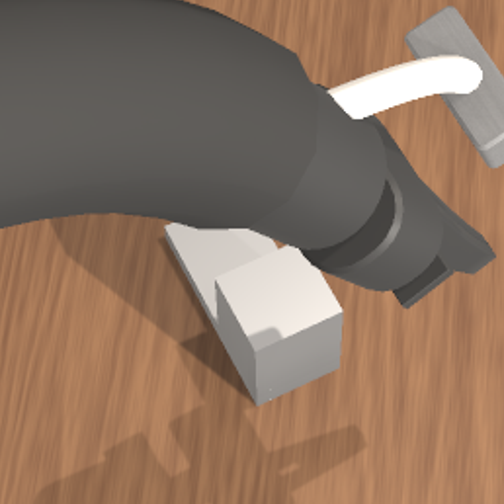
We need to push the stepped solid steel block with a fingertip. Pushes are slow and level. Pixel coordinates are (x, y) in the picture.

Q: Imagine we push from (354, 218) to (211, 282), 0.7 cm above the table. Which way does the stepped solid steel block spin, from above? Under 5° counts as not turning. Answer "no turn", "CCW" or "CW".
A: CCW
